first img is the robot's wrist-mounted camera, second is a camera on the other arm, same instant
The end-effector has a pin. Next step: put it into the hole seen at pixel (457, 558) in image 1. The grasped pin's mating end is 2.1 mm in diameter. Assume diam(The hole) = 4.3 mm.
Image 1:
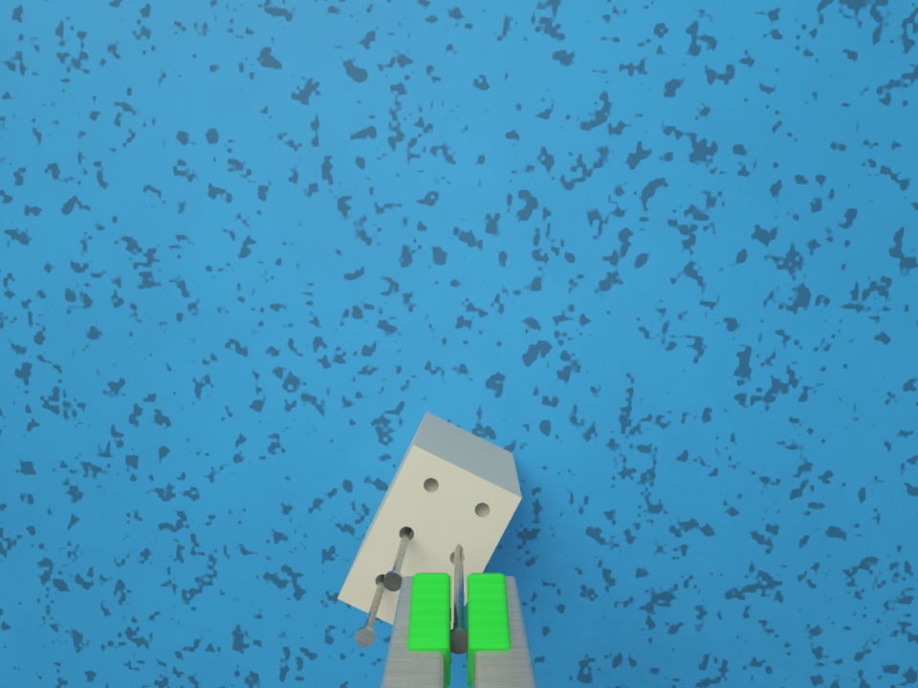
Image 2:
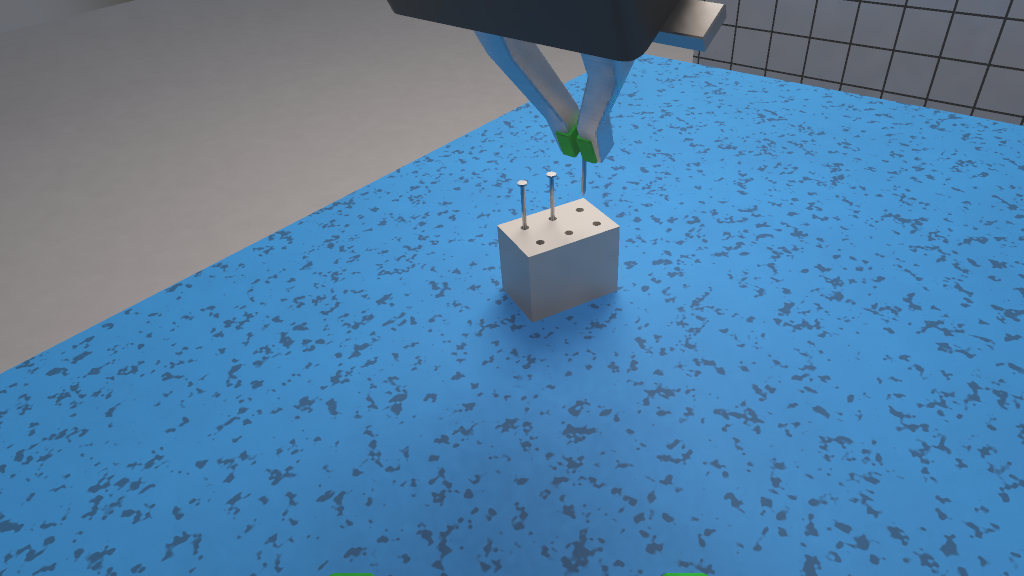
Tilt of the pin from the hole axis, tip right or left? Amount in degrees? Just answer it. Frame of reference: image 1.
2° left
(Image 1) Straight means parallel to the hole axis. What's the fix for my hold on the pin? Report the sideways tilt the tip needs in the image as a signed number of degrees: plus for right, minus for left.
2°
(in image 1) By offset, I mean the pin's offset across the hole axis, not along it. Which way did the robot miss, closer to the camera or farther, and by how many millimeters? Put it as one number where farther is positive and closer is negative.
-11.7 mm
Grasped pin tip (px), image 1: [458, 543]
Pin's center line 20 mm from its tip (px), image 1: [458, 588]
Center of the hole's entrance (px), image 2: [568, 232]
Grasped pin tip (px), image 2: [583, 196]
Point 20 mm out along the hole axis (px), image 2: [568, 196]
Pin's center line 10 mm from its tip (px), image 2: [583, 178]
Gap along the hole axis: 0.0147 m
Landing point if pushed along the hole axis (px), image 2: [583, 222]
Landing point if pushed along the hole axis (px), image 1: [460, 518]
